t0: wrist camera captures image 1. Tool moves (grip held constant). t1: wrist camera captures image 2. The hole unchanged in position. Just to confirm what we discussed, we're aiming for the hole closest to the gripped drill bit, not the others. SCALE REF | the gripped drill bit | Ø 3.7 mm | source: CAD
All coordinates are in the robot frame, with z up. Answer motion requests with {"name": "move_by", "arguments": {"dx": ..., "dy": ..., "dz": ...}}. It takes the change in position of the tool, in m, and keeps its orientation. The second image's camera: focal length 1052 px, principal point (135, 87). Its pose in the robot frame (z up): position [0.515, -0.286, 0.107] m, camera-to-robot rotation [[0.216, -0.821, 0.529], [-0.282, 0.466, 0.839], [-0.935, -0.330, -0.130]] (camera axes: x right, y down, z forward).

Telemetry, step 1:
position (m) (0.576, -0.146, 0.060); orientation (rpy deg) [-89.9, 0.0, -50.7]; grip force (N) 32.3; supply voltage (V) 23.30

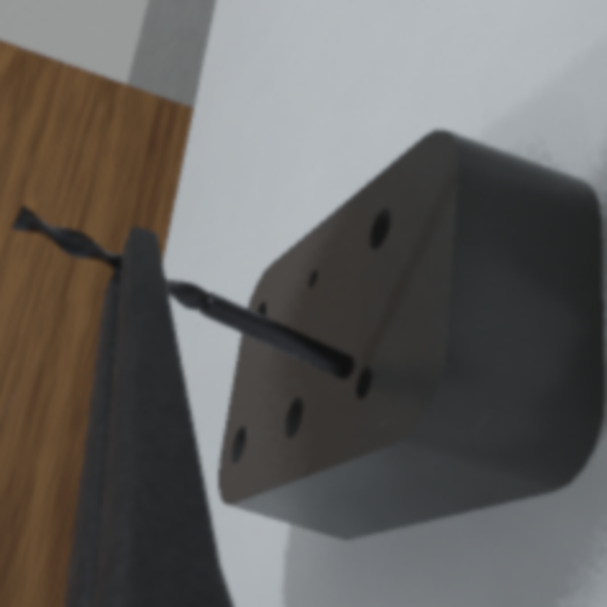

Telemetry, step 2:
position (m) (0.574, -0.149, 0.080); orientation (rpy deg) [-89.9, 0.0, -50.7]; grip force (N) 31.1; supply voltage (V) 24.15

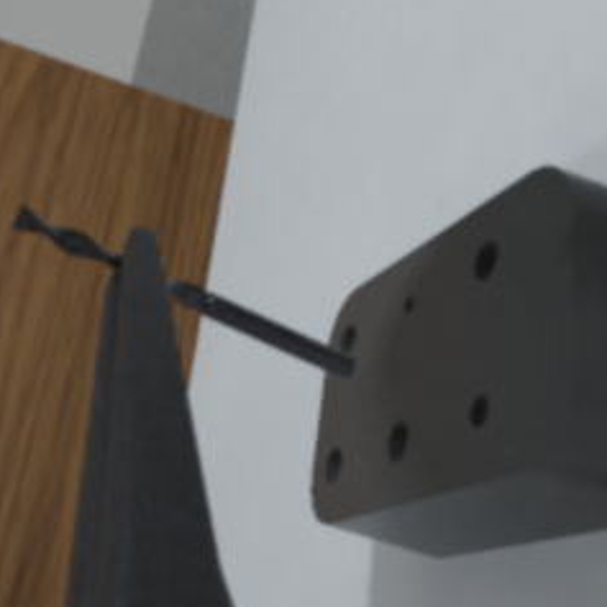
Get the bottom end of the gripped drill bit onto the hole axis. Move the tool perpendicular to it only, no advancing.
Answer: {"name": "move_by", "arguments": {"dx": 0.000, "dy": 0.001, "dz": 0.000}}
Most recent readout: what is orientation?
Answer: [-89.9, 0.0, -50.7]
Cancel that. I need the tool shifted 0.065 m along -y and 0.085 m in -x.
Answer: {"name": "move_by", "arguments": {"dx": -0.085, "dy": -0.065, "dz": 0.000}}
